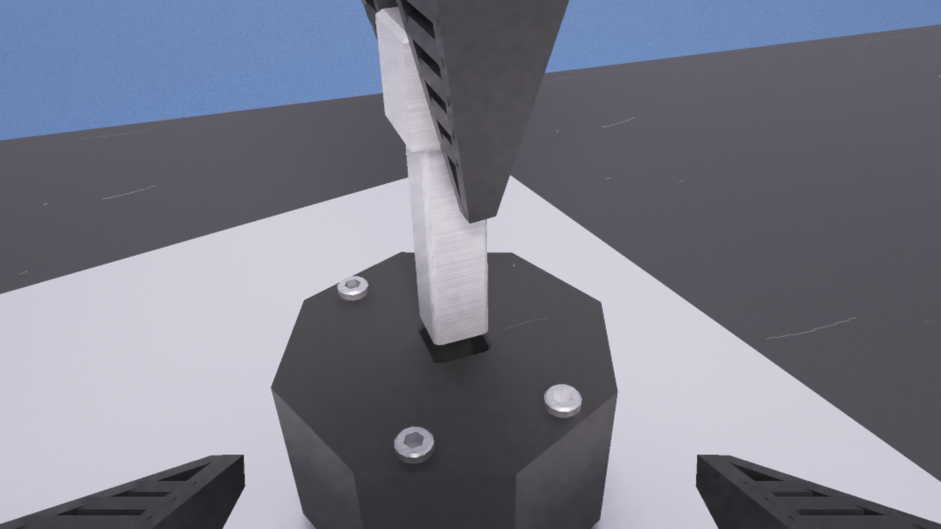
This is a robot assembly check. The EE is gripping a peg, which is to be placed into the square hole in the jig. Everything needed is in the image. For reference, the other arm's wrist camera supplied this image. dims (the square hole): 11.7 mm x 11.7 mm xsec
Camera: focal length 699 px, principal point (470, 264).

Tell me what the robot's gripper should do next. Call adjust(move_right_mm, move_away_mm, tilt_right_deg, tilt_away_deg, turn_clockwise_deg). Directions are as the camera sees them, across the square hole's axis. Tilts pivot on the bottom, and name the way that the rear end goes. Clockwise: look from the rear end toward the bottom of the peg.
adjust(0.0, -0.1, 0, 0, 0)
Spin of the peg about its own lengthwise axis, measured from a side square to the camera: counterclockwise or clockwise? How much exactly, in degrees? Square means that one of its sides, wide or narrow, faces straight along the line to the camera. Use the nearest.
17° counterclockwise
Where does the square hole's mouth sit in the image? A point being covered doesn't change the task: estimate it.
(453, 337)
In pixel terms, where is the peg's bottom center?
(453, 321)
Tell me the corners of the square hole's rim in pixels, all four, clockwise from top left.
(418, 327), (470, 313), (491, 348), (435, 362)
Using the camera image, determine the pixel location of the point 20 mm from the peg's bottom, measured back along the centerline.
(449, 238)
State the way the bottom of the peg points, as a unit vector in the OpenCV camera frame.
[0.02, 0.82, 0.57]
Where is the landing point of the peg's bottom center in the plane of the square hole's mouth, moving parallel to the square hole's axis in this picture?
(454, 337)
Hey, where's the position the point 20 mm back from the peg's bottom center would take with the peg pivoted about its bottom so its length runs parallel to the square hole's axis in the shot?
(449, 238)
